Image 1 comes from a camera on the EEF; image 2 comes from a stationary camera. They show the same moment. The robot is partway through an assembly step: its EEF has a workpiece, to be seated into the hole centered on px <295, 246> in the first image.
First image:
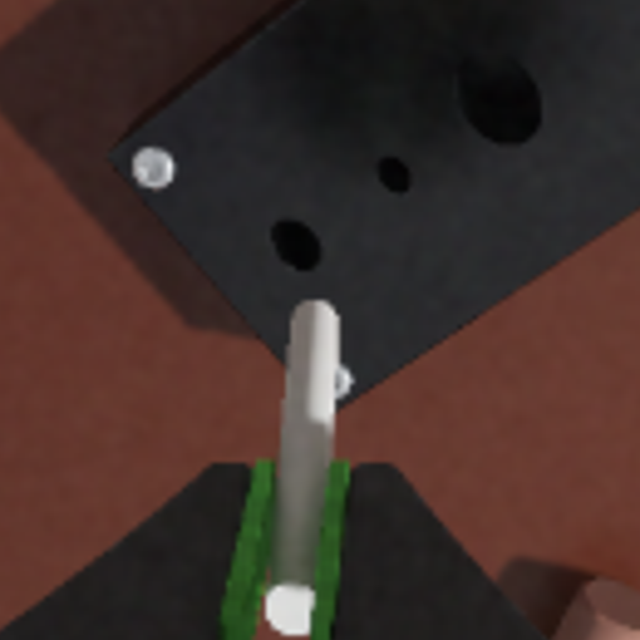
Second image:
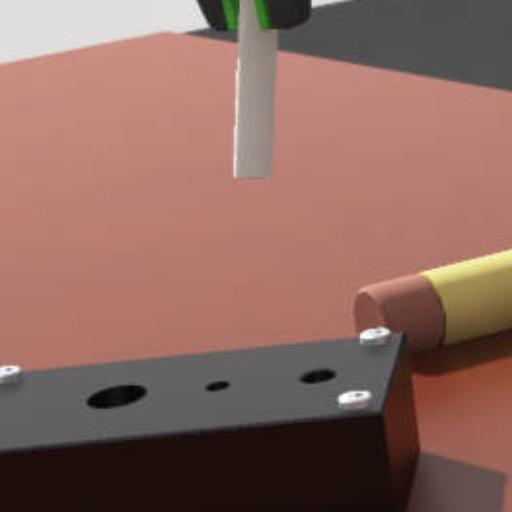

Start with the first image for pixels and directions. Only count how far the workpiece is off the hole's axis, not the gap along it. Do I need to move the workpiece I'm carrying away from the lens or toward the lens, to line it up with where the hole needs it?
I need to move it away from the lens.
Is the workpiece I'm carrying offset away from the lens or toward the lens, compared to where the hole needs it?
It's offset toward the lens.
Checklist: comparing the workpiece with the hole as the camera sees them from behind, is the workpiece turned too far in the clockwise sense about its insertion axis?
Yes
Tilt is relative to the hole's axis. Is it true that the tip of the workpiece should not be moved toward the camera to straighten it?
Yes
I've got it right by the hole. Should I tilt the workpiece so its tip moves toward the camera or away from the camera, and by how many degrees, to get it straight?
Tip away from the camera, 14°
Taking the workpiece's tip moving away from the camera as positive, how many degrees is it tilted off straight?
-14°
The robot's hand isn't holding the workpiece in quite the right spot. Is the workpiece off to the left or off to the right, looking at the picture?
It's off to the right.
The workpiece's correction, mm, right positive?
-5.6 mm
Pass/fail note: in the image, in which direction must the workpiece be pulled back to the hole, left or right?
Left
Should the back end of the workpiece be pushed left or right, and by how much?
Left, 6°
